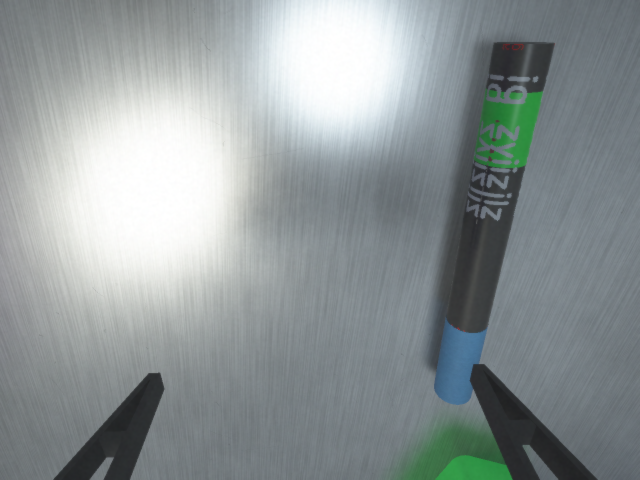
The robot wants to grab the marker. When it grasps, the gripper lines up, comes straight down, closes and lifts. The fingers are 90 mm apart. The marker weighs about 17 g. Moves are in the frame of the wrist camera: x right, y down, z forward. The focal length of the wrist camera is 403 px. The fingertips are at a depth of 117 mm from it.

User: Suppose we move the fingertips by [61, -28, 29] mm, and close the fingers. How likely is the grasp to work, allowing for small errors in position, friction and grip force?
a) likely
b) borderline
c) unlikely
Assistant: b
